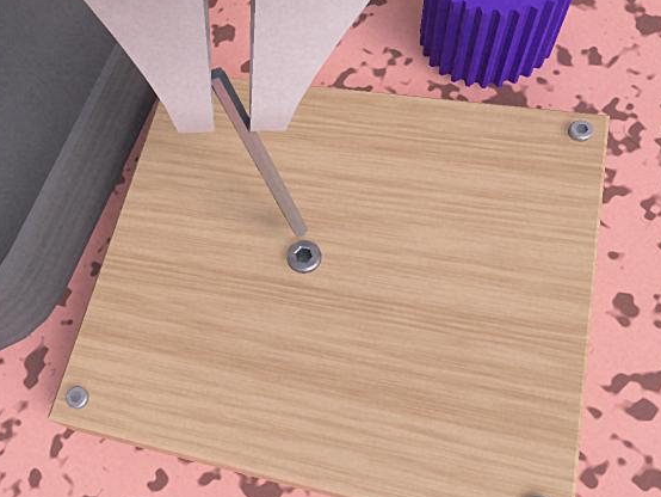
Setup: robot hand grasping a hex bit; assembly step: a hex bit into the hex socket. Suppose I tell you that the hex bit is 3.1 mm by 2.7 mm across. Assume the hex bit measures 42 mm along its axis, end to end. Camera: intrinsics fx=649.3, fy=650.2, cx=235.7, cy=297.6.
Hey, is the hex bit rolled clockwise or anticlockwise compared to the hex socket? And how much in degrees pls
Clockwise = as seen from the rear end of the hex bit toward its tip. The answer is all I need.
anticlockwise, 17°
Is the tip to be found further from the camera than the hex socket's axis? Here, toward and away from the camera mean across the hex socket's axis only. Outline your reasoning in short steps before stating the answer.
Tip at (301, 231), hex socket at (303, 254)
Gap along the axis ≈ 3.8 mm
Pushed straight in, it lands at (302, 239)
Its miss has a component of 14.8 px further from the camera
Scale that way ≈ 4.4 px/mm
Offset = 14.8 / 4.4 = 3.4 mm
=> yes
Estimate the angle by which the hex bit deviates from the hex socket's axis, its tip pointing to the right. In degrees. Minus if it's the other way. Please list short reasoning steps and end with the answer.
Tip at (301, 231)
30 mm back along its center line: (244, 127)
If it were straight, that would be at (286, 146)
The difference has a component of 38.7 px to the left
At about 6.2 px/mm, that's 38.7 / 6.2 = 6.2 mm
Its rear end leans asin(6.2 / 30) = 12° that way, so its tip points to the right
=> 12
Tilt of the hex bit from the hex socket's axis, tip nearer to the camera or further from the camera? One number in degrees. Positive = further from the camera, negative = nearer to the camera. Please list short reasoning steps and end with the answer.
Tip at (301, 231)
30 mm back along its center line: (244, 127)
If it were straight, that would be at (286, 146)
The difference has a component of 32.5 px further from the camera
At about 5.17 px/mm, that's 32.5 / 5.17 = 6.3 mm
Its rear end leans asin(6.3 / 30) = 12° that way, so its tip points nearer to the camera
=> -12
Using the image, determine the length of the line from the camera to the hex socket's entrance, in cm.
13.4 cm
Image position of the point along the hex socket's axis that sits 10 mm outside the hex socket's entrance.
(299, 232)
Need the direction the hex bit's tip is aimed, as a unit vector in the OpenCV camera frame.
[0.39, 0.50, 0.78]
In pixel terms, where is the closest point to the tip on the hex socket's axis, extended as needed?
(302, 246)
